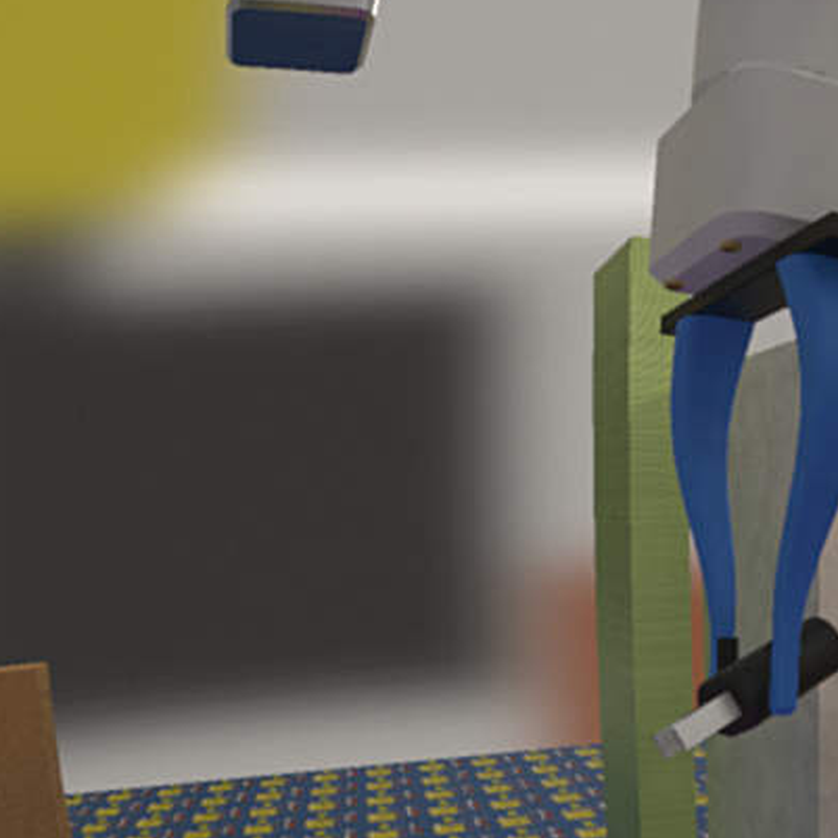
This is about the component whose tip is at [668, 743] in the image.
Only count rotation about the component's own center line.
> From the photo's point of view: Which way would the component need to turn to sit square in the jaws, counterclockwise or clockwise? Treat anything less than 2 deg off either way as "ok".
Clockwise

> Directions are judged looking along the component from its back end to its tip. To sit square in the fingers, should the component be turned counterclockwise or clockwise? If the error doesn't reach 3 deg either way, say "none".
Counterclockwise

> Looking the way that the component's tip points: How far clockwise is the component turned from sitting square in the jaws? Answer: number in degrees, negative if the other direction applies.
15

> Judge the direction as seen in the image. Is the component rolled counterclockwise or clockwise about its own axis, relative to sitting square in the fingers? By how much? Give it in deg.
Counterclockwise, 15 deg
